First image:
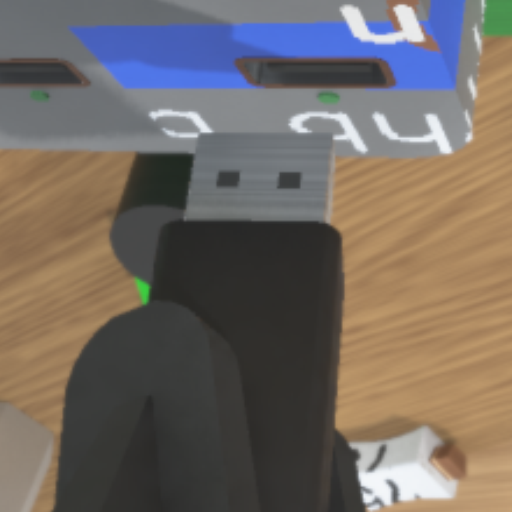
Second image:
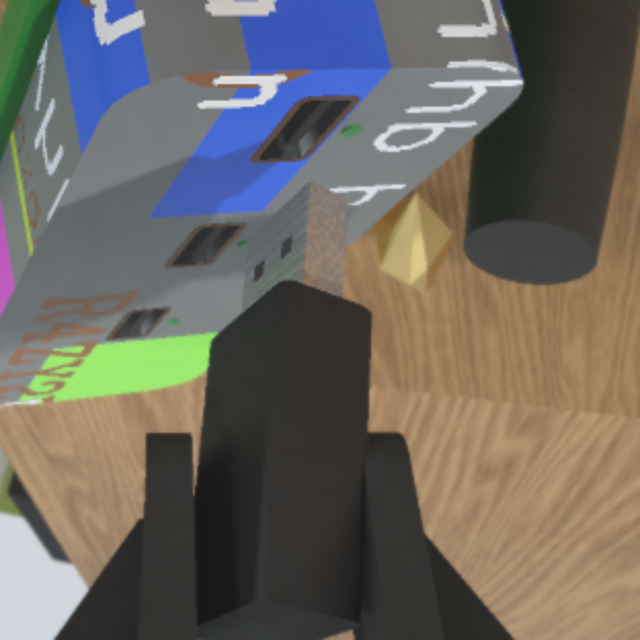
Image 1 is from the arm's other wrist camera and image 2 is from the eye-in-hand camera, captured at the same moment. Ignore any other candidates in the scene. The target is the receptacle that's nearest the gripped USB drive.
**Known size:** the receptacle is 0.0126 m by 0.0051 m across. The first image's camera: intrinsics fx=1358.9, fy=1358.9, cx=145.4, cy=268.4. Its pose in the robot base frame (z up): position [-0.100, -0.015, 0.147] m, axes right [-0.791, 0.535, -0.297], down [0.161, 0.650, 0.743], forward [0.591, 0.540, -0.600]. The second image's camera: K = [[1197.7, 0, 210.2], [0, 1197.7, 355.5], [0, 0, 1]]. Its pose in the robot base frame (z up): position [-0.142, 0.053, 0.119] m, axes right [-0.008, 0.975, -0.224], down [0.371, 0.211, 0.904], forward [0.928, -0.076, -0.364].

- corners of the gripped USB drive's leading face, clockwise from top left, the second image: (246, 238), (308, 179), (349, 195), (285, 252)
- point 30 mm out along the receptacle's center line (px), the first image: (269, 396)
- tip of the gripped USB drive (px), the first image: (267, 147)
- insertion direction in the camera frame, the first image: [0.16, -0.96, 0.24]

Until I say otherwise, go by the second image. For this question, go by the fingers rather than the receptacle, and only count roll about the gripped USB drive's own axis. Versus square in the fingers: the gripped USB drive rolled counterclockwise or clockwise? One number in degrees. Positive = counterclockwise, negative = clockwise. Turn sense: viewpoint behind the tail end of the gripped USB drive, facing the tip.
-25

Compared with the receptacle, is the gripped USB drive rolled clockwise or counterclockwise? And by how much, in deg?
9° clockwise

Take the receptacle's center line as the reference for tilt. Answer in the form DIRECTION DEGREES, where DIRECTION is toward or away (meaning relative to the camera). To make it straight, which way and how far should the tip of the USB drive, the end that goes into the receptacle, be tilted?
toward 17
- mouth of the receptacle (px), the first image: (315, 72)
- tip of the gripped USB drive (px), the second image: (296, 217)
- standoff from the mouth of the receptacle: 7.8 mm

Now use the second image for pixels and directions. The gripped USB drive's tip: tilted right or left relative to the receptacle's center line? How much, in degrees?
14° right

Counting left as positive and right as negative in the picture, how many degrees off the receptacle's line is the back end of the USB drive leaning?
14°
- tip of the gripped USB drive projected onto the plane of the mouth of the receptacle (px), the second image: (279, 145)
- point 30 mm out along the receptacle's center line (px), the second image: (371, 427)
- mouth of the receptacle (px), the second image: (302, 130)
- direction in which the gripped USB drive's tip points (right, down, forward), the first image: [0.14, -0.80, 0.58]
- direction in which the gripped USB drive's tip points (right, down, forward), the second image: [0.09, -0.88, 0.46]

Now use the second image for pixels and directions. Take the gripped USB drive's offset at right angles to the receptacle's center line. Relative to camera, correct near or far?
Near
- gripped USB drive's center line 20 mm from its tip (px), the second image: (283, 400)
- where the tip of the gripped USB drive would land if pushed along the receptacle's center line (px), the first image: (278, 67)
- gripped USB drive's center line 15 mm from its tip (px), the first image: (250, 283)
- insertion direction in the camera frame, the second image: [-0.19, -0.95, 0.23]
